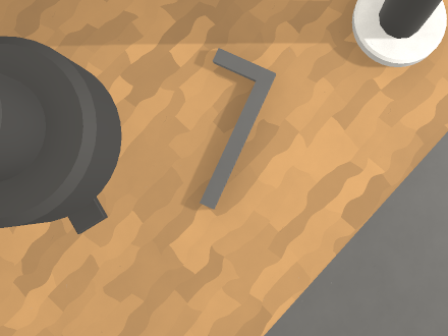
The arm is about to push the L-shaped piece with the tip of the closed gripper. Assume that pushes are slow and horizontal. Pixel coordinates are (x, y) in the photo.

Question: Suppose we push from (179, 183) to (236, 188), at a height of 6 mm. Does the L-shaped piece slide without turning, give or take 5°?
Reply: No
